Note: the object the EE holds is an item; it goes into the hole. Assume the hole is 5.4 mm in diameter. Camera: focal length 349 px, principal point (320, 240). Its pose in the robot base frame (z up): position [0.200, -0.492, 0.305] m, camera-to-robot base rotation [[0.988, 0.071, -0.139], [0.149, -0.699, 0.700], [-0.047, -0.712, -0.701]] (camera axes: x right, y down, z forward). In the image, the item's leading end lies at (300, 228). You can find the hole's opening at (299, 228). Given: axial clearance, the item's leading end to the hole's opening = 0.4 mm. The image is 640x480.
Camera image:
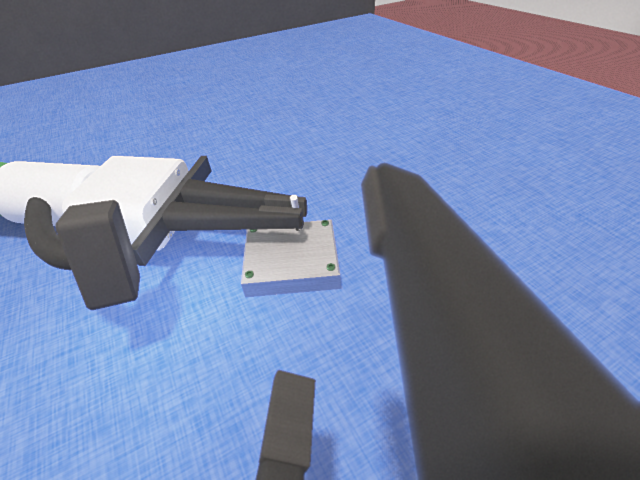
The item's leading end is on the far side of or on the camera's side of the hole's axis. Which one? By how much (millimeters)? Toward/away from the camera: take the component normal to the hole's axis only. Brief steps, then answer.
Tip at (300, 228), hole at (299, 228)
Gap along the axis ≈ 0.4 mm
Pushed straight in, it lands at (300, 228)
Its miss has a component of 0.2 px towards the camera
Scale that way ≈ 0.93 px/mm
Offset = 0.2 / 0.93 = 0.2 mm
=> 0.2 mm to the camera's side
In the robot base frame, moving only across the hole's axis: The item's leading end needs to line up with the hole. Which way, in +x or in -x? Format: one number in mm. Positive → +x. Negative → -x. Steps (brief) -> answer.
Move right ≈ -0.9 mm, along [0.96, 0.27, 0.00]
Move away from the camera ≈ 0.2 mm, along [-0.27, 0.96, 0.00]
x: -0.9 × 0.96 + 0.2 × -0.27 = -0.9 mm
=> -0.9
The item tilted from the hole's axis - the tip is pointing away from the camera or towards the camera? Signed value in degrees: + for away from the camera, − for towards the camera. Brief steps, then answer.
Tip at (300, 228)
30 mm back along its center line: (294, 202)
If it were straight, that would be at (296, 195)
The difference has a component of 6.4 px towards the camera
At about 0.93 px/mm, that's 6.4 / 0.93 = 6.9 mm
Its top leans asin(6.9 / 30) = 13° that way, so its tip points away from the camera
=> 13
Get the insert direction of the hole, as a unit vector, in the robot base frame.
[0.00, 0.00, -1.00]
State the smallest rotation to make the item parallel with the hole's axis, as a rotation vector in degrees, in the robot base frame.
[-14, -1, 0]
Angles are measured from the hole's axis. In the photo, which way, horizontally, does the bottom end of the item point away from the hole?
Right
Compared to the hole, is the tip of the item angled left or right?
Right.
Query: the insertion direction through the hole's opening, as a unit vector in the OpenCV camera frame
[0.05, 0.71, 0.70]
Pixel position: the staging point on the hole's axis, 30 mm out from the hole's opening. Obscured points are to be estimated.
(294, 195)
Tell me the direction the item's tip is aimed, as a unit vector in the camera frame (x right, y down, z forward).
[0.07, 0.53, 0.85]
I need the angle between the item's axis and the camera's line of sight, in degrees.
34
